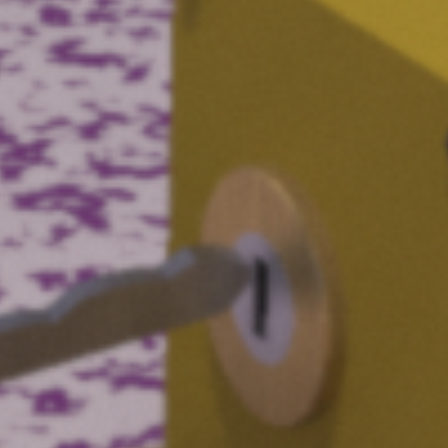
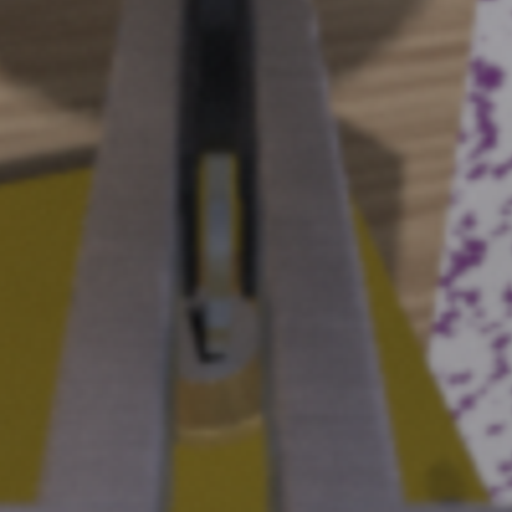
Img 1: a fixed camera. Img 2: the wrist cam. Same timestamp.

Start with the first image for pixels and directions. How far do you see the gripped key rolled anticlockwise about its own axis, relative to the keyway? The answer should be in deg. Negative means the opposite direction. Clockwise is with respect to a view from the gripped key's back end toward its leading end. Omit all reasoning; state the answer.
-12.7
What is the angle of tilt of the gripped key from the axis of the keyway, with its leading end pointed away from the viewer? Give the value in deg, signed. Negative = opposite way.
-8.4
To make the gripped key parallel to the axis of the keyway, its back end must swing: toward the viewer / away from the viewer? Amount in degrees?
Toward, 8.4 deg
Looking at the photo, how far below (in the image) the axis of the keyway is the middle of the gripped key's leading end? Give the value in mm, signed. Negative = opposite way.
-3.7
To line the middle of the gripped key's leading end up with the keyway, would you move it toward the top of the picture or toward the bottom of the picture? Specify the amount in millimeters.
Down, 3.7 mm
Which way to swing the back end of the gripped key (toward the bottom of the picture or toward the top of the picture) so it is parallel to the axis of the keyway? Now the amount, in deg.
Up, 6.4 deg
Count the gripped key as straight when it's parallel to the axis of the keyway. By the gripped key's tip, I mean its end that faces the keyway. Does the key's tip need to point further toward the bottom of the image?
Yes
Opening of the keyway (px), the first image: x=260, y=298
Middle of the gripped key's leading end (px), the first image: x=245, y=267
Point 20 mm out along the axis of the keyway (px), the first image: x=98, y=329
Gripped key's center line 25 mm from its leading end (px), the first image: x=35, y=332
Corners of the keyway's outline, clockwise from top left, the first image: x=254, y=253, x=269, y=264, x=267, y=343, x=252, y=332
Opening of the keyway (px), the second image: x=204, y=332
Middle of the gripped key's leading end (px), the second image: x=219, y=345
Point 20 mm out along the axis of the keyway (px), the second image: x=196, y=223
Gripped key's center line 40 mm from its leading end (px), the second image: x=217, y=69
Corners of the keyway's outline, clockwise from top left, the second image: x=184, y=307, x=209, y=301, x=225, y=359, x=199, y=365
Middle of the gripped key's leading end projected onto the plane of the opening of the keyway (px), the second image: x=219, y=352
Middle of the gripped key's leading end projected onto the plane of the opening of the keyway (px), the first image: x=256, y=265
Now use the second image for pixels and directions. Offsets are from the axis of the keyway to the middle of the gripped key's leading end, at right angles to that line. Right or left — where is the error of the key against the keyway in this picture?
Right
